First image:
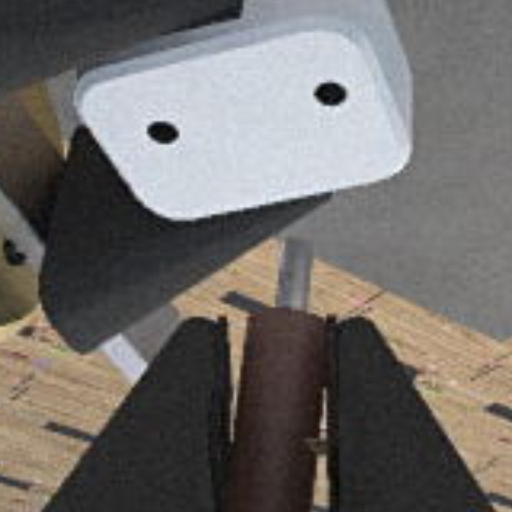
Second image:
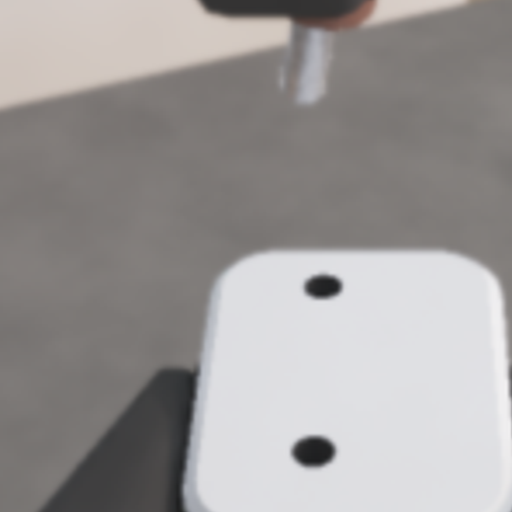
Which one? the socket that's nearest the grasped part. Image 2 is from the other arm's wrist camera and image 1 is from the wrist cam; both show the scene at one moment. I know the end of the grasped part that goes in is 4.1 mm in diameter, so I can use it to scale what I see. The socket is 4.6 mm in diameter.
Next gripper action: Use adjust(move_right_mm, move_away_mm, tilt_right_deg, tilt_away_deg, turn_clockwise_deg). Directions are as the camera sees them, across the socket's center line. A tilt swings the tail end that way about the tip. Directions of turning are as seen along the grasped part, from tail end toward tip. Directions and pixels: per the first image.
adjust(3.1, -0.2, 3, -14, 0)
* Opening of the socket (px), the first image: (330, 94)
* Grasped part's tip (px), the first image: (298, 244)
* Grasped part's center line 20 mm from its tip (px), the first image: (281, 395)
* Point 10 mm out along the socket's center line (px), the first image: (328, 148)
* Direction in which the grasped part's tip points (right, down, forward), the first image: [0.10, -0.95, 0.30]
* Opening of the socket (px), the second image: (323, 286)
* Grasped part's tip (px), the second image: (301, 89)
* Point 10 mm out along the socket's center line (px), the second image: (319, 212)
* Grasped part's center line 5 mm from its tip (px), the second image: (309, 45)
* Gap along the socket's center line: 26.3 mm
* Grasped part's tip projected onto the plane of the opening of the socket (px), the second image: (313, 303)
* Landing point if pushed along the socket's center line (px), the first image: (308, 93)
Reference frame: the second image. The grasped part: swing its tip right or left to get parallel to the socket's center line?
Right
